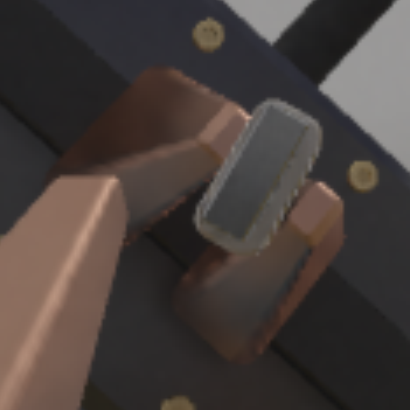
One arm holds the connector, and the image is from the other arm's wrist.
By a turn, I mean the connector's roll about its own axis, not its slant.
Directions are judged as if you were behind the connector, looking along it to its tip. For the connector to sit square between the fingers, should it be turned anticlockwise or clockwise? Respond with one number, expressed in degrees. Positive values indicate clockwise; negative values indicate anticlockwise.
-12

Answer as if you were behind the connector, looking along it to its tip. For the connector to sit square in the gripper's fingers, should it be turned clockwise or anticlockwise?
anticlockwise
